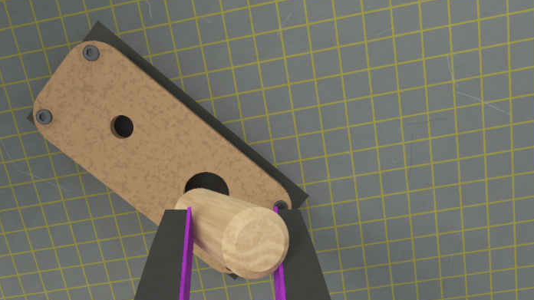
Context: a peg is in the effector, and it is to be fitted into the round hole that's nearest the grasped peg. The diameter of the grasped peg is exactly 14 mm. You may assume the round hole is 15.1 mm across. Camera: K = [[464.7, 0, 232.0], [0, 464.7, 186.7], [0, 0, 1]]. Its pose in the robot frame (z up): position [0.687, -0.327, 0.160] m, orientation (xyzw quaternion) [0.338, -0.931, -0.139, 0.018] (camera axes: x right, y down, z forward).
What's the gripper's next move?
Tilt the peg's tail end 21° left and 6° down in the image, pivoting on its tip. Shift the peg 1.0 mm right and 0.7 mm down in the image. Then push it straight in.

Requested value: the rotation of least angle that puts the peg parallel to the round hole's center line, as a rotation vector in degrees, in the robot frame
[-18, 12, 1]

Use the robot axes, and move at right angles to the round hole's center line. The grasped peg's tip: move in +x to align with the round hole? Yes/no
no

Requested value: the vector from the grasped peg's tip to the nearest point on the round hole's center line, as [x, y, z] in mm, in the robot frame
[-1.2, -0.1, 0.0]

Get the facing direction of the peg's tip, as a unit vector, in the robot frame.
[0.21, 0.39, -0.90]

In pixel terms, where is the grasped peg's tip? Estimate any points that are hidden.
x=197, y=213

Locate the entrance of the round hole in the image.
x=206, y=194

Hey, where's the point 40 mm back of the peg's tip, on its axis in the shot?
x=255, y=243

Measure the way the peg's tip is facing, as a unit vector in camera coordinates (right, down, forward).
[-0.35, -0.09, 0.93]

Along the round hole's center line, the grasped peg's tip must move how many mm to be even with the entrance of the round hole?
Unclear from nearly end-on: roughly 20 to 36 mm. A side view would settle it.

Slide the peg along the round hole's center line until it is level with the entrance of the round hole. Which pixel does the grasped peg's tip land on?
x=203, y=192

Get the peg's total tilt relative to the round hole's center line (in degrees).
21°
